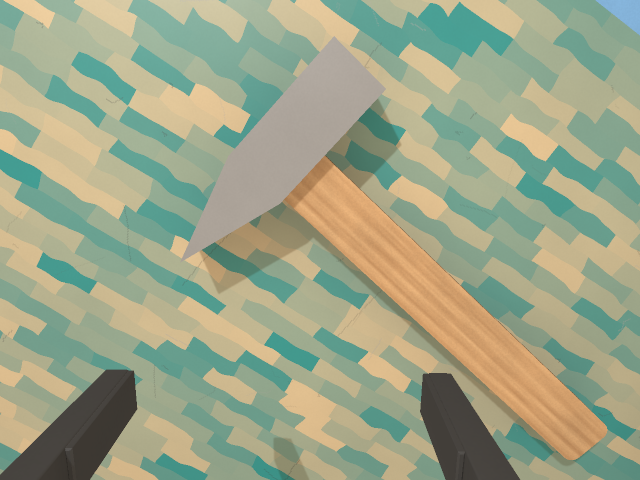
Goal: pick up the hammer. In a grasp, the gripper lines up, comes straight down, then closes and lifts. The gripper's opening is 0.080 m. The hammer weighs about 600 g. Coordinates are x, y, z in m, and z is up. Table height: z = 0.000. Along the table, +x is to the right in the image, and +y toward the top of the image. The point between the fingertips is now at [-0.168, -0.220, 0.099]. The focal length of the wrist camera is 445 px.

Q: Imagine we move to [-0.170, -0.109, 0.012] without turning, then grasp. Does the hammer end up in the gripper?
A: No

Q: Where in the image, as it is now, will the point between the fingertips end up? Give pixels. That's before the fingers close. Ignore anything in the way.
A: [285, 34]

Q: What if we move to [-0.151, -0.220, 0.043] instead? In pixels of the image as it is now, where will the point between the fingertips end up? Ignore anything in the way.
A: [332, 314]

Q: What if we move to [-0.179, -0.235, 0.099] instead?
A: [240, 437]

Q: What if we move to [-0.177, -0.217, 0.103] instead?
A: [242, 388]

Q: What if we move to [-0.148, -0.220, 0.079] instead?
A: [343, 356]

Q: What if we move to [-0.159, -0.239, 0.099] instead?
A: [309, 447]

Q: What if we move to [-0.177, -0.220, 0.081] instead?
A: [252, 361]

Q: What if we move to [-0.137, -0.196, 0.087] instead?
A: [384, 294]

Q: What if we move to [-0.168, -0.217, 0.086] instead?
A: [282, 359]
